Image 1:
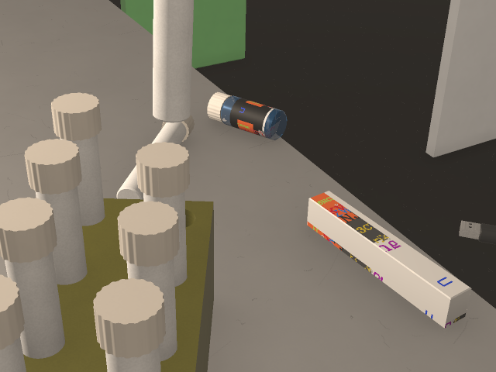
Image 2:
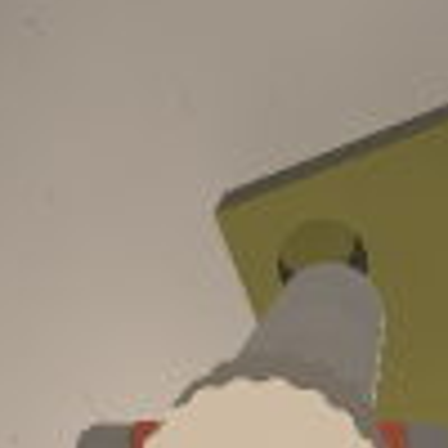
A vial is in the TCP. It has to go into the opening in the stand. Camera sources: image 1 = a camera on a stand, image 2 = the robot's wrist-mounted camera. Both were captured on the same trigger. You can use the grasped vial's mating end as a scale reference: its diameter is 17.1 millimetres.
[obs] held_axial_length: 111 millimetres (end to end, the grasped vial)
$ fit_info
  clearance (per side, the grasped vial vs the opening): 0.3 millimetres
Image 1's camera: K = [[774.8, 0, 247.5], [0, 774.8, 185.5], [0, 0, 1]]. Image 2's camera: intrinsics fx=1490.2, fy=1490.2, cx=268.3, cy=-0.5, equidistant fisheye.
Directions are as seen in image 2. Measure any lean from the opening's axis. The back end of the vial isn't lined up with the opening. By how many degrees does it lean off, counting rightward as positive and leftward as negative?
-5°

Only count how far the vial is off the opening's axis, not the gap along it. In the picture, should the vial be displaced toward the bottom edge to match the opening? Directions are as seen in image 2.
No

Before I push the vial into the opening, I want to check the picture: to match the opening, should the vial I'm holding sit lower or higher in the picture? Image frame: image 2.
higher

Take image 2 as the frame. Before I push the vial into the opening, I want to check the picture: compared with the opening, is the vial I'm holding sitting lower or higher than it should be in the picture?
lower
